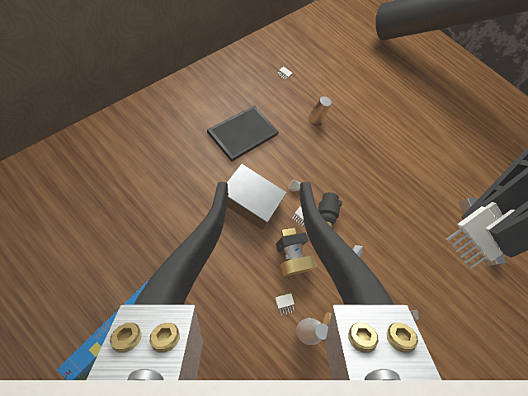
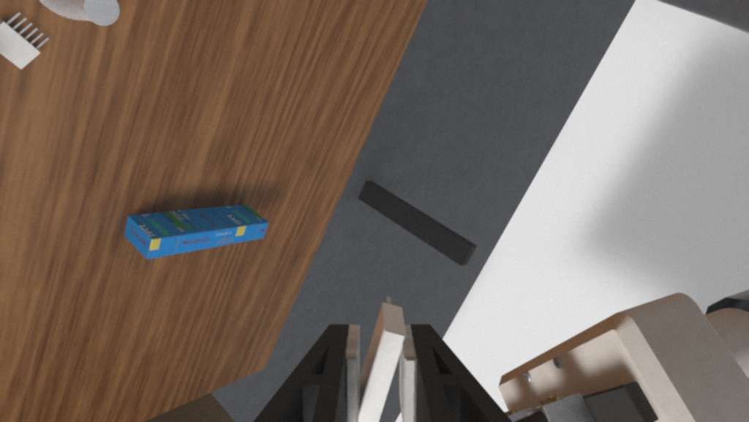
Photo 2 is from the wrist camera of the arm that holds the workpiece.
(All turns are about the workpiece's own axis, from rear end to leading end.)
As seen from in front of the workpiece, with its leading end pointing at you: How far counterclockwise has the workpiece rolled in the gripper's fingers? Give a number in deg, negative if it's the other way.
16

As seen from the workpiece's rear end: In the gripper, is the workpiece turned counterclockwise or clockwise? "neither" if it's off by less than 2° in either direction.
Clockwise

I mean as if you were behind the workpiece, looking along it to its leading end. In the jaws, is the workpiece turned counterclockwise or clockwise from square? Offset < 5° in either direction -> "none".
Clockwise

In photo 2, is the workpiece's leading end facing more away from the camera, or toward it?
Away
